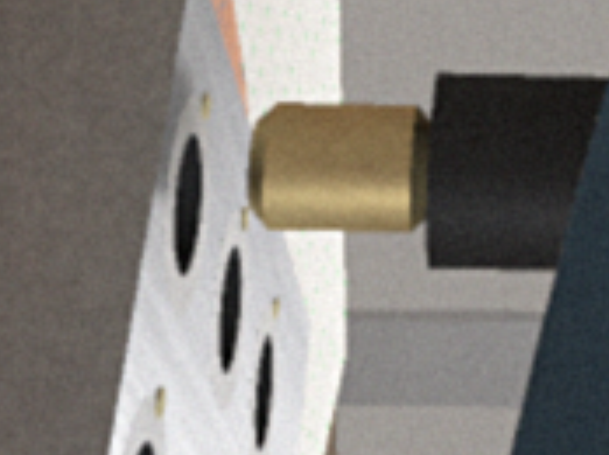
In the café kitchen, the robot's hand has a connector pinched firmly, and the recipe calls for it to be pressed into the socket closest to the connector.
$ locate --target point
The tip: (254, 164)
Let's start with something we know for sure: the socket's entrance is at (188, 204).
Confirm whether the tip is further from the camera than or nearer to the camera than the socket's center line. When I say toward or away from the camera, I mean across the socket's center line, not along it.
Further

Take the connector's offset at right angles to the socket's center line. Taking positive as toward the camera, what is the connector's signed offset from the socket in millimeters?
-3 mm

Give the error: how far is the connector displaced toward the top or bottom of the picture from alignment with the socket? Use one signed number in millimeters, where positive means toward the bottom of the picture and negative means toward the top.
-3 mm

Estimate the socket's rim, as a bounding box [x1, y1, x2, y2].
[172, 133, 202, 276]

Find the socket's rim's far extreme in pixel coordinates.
(201, 203)

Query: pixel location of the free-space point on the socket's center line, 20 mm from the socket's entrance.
(449, 206)

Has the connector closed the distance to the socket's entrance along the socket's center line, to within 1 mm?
No

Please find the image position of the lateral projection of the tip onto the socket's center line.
(246, 204)

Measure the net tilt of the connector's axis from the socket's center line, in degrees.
1 degree
